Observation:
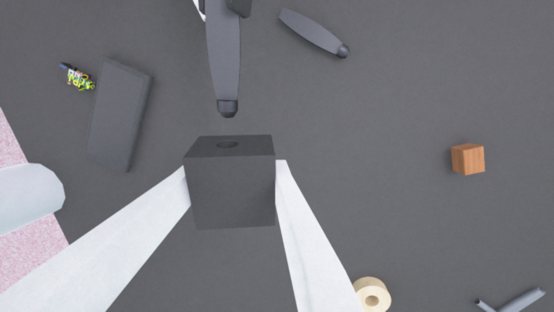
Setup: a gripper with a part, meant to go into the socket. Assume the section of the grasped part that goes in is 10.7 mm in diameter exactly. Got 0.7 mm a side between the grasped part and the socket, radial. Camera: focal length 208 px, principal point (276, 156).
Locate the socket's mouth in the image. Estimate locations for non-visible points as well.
(227, 143)
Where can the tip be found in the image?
(228, 116)
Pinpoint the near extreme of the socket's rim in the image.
(227, 147)
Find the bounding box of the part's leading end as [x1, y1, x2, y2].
[222, 114, 234, 118]
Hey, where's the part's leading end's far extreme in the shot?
(228, 114)
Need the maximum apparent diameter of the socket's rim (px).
22 px
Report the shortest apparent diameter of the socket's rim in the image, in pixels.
8 px
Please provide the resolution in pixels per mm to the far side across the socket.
0.6
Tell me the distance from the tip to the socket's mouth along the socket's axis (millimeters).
15.5 mm
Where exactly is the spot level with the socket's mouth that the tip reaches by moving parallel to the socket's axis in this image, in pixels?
(230, 143)
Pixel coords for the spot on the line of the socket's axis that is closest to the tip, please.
(224, 116)
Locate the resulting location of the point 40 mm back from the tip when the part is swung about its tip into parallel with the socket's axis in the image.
(220, 29)
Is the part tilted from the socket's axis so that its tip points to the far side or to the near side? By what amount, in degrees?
Far side, 2°
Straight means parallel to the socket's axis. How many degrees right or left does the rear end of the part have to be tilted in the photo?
2° left.
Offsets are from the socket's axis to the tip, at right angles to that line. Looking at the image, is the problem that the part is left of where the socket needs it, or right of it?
It's right of it.
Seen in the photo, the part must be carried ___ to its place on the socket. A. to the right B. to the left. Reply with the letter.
B
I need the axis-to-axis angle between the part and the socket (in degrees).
3°
